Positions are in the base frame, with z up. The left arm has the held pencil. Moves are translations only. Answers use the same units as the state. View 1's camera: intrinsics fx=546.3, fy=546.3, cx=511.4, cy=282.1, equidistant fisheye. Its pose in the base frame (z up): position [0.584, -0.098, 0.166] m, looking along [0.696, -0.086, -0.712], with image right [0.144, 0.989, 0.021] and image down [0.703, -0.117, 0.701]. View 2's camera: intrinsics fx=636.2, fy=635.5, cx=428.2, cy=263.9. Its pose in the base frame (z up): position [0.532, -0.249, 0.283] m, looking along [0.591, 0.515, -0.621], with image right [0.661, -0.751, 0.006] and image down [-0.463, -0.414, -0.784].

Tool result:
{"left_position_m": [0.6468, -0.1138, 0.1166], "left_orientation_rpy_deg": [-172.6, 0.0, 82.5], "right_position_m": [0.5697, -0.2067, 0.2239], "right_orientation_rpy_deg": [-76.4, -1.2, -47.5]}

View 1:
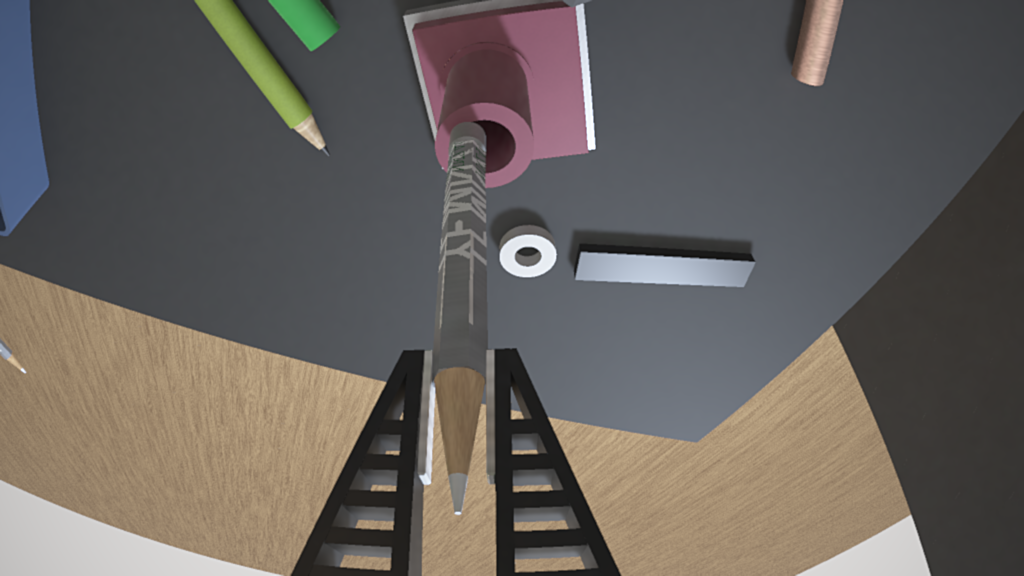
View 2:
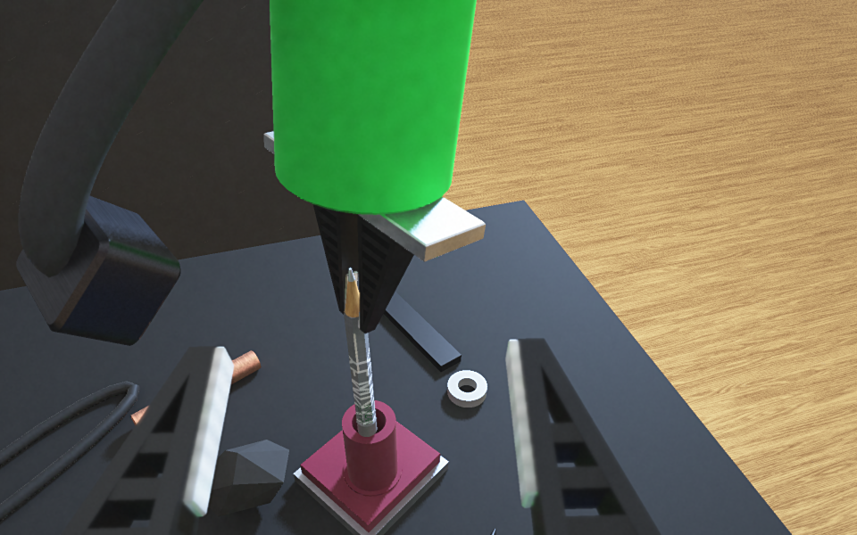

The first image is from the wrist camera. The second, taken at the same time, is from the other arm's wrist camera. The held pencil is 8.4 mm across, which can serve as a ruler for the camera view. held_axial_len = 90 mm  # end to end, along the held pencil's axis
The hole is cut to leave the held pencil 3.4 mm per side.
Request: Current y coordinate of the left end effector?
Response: -0.1138 m
